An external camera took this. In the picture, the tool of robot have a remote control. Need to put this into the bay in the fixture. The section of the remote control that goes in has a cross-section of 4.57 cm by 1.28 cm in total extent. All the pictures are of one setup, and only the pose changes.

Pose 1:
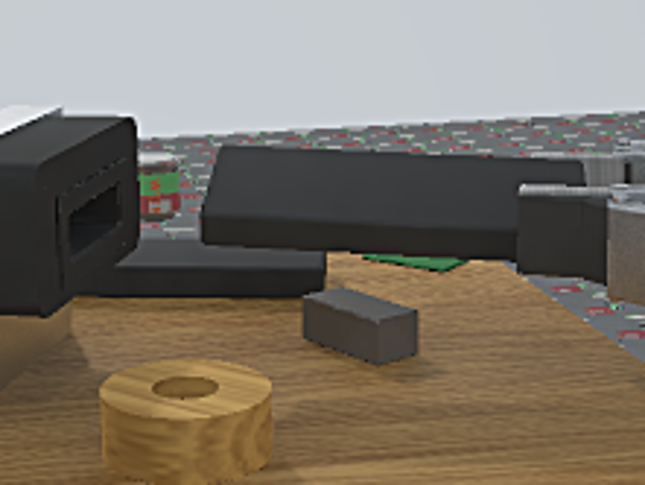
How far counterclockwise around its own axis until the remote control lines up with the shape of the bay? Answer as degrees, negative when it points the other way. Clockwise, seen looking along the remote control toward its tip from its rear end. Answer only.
-18.7

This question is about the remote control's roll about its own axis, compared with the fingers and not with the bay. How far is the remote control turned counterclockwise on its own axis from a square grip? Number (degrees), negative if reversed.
18.6

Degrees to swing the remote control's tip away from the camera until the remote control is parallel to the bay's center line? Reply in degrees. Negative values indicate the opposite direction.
6.9
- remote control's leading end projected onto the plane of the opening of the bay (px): [131, 190]
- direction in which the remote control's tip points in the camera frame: [-0.98, -0.04, 0.18]

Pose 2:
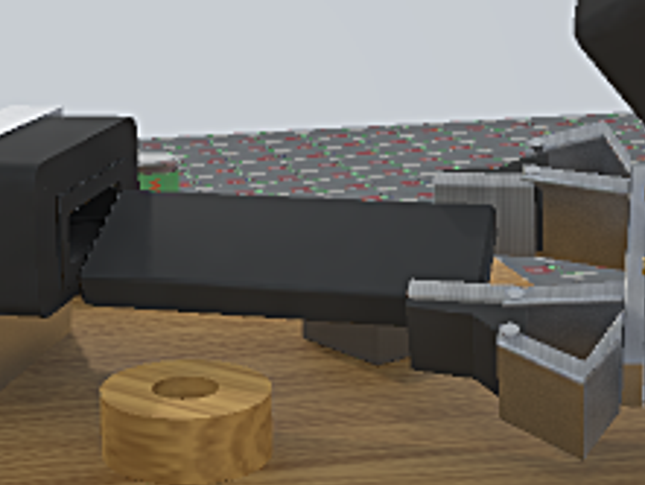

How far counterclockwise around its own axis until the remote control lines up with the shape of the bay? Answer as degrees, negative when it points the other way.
-23.6

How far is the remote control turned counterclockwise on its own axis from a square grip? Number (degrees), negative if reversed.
0.5

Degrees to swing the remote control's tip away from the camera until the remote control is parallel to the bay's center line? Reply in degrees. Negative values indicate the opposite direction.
-0.7
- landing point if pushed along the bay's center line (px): [98, 245]
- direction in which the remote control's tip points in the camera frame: [-0.95, -0.03, 0.31]

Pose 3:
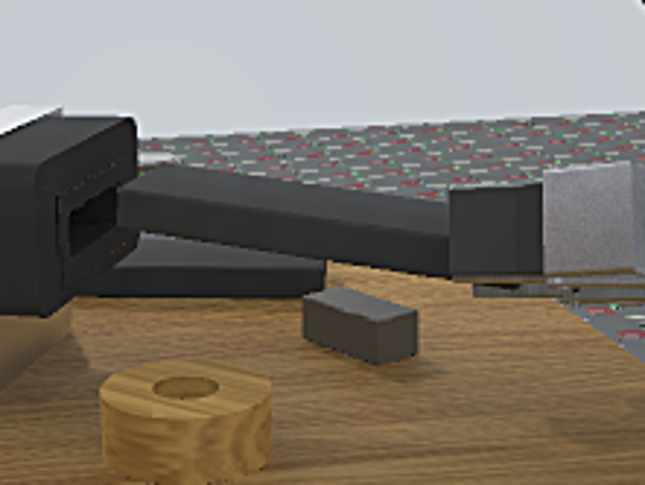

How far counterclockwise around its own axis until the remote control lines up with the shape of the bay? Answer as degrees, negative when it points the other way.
1.1

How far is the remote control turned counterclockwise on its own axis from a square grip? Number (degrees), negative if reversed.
19.2

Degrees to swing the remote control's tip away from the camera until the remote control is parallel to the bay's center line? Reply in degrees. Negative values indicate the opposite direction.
1.1
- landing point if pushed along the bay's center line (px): [99, 192]
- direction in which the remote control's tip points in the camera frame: [-0.95, -0.13, 0.28]

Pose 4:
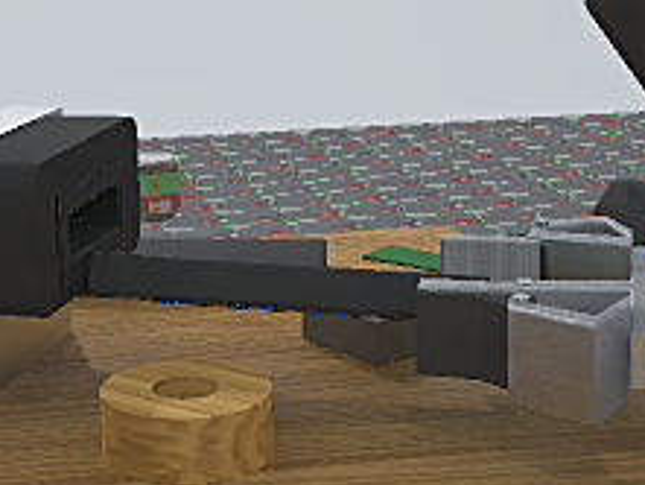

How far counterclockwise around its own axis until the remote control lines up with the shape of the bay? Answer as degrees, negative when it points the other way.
18.7

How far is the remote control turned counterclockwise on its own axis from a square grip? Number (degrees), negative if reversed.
-18.7

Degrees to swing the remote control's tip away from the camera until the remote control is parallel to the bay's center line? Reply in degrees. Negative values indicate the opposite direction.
1.4
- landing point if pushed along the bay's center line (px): [100, 275]
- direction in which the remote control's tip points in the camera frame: [-0.96, -0.04, 0.28]

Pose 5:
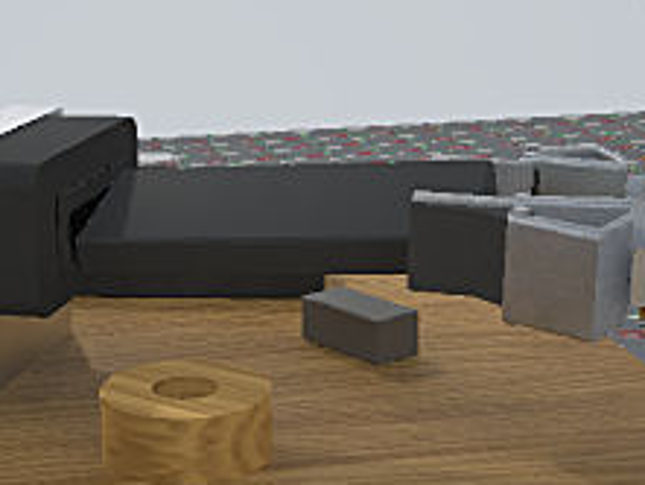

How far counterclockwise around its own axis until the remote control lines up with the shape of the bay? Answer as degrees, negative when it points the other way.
-17.8

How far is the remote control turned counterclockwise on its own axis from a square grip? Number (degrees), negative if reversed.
17.6

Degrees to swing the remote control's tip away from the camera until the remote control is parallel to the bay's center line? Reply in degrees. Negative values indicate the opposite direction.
-3.9
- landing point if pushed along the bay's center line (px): [97, 220]
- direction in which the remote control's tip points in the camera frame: [-0.93, 0.03, 0.36]

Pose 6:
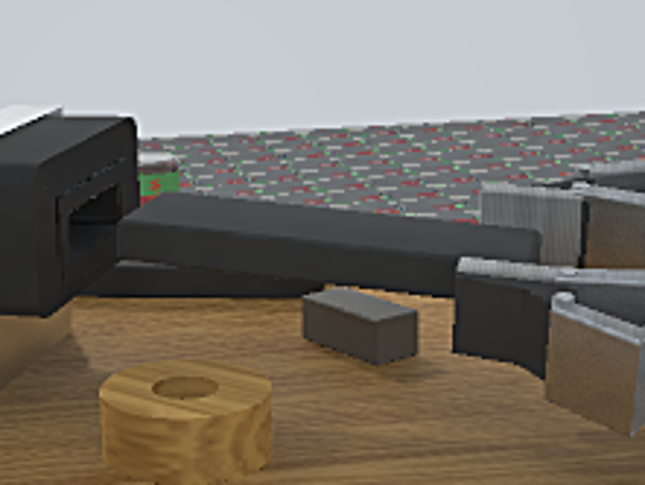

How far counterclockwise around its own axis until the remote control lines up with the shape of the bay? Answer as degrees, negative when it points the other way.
1.1

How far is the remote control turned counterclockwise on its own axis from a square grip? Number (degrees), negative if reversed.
-12.0

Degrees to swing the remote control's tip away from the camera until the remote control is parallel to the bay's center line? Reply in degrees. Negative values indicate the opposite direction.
0.4
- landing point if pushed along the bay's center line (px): [96, 221]
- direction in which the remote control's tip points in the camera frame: [-0.95, -0.09, 0.29]
